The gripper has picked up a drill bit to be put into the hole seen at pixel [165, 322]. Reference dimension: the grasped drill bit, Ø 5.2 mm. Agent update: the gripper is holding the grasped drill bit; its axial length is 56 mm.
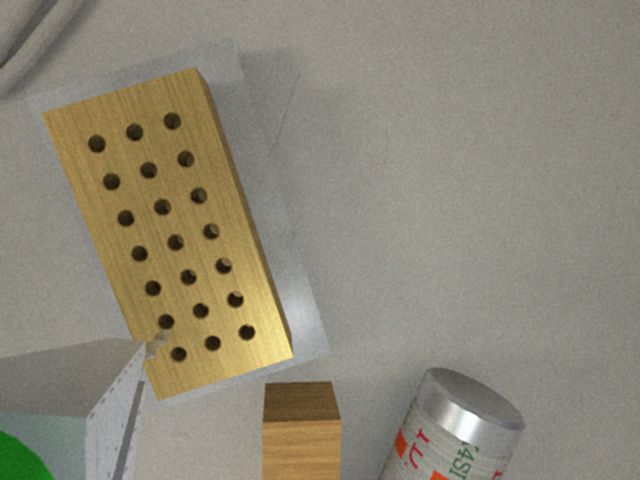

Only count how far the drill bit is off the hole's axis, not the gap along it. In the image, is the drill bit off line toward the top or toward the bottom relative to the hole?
Toward the bottom
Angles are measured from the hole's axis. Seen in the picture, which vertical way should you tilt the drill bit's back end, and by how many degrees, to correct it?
Down, 6°
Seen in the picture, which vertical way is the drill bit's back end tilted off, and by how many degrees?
Up, 6°
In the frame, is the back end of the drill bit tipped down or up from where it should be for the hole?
up
